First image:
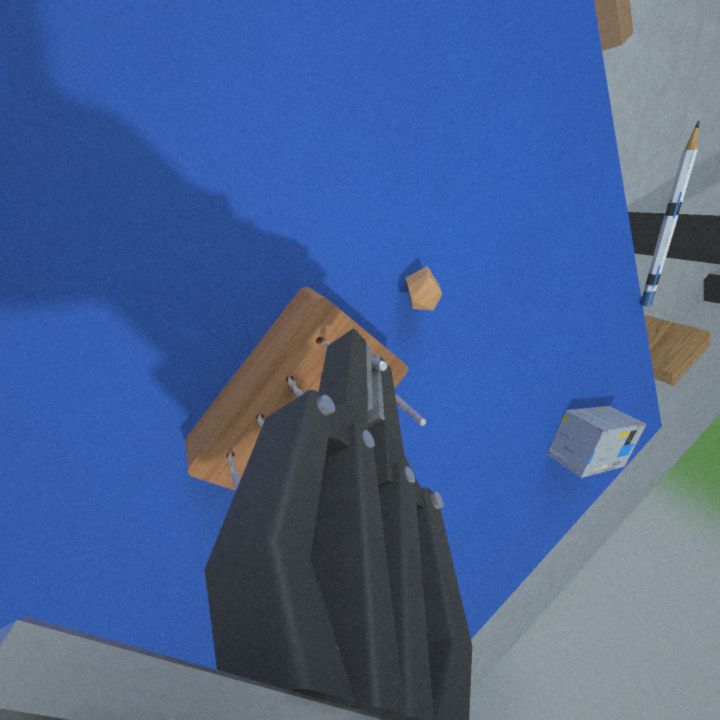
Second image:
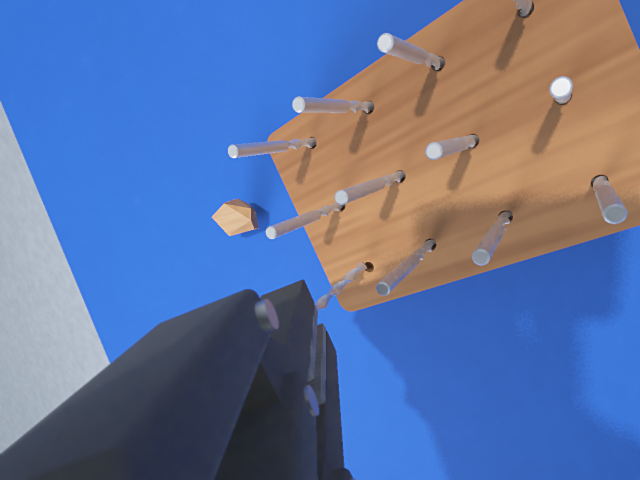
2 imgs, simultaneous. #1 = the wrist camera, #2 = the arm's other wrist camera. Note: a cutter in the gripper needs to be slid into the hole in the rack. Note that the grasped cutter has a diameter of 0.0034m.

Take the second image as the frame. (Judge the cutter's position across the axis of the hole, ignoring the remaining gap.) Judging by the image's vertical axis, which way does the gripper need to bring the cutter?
Down
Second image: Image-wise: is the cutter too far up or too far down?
Too far up
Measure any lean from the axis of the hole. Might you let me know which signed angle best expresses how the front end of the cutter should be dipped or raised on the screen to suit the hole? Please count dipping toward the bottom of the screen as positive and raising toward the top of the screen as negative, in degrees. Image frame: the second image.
+11°
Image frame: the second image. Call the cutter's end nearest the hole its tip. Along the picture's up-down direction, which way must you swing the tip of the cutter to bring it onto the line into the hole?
Downward
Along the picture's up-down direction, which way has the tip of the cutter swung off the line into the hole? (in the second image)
Upward
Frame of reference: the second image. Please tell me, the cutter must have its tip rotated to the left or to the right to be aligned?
To the left.
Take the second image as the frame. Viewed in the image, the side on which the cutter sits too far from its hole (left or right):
Left
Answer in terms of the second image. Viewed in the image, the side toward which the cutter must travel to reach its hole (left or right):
Right
